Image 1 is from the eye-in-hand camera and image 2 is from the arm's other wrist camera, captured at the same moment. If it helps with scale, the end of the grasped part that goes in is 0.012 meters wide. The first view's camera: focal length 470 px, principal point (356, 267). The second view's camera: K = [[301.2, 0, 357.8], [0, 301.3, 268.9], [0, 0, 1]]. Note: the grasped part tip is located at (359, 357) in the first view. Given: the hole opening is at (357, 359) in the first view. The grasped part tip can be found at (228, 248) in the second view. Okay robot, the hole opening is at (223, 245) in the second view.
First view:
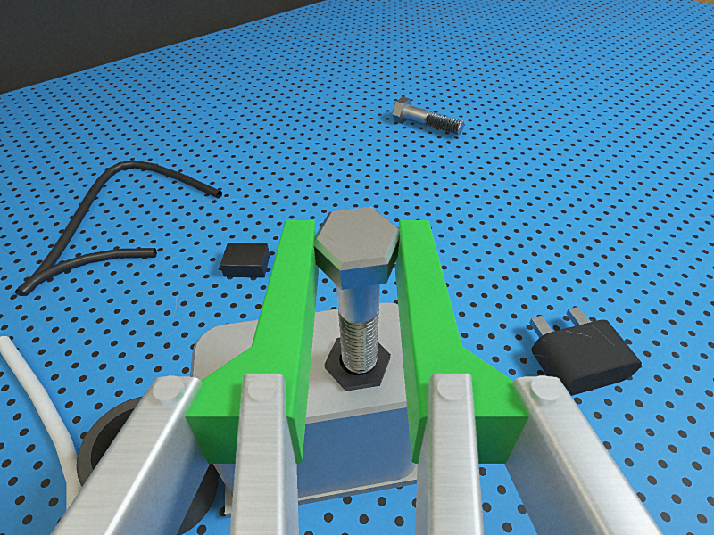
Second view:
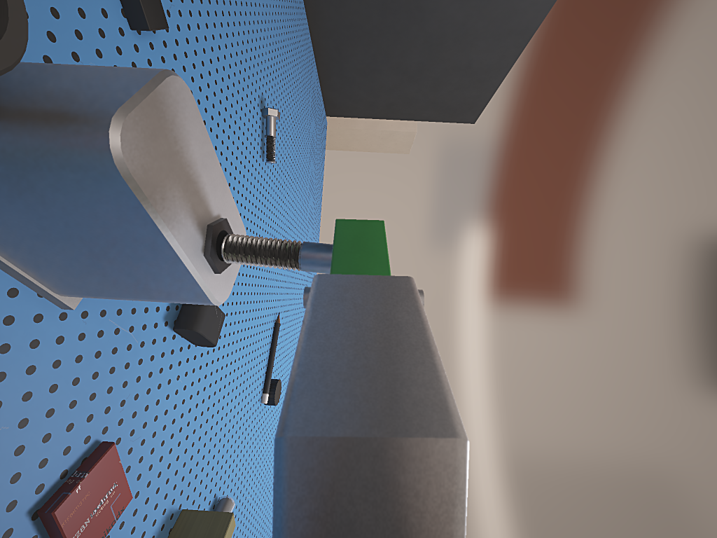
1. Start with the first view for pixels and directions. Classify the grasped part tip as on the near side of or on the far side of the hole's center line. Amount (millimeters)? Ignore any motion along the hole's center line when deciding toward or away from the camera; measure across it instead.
Near side, 0.7 mm
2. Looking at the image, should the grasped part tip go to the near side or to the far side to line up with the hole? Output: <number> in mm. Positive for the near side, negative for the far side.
-0.7
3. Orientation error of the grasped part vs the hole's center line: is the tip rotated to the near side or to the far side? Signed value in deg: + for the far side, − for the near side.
5
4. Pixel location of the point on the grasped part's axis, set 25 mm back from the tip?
(358, 316)
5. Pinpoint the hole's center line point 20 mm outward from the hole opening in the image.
(357, 323)
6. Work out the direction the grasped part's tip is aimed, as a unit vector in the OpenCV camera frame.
[0.01, 0.63, 0.78]
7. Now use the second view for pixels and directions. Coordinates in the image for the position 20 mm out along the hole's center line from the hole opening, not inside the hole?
(273, 248)
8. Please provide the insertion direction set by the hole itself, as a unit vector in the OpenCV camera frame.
[-1.00, -0.06, 0.01]
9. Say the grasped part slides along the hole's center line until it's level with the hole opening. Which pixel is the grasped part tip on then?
(223, 248)
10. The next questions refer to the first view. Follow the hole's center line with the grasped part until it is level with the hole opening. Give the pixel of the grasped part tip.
(359, 361)
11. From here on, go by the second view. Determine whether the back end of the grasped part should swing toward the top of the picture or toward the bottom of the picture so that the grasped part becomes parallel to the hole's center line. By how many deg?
Up, 3 degrees
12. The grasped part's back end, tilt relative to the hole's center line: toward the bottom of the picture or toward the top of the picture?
Down
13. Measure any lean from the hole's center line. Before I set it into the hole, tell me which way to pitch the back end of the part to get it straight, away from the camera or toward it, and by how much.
Away from the camera by 4°
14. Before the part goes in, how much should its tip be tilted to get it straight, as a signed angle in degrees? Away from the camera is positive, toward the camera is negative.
-4°
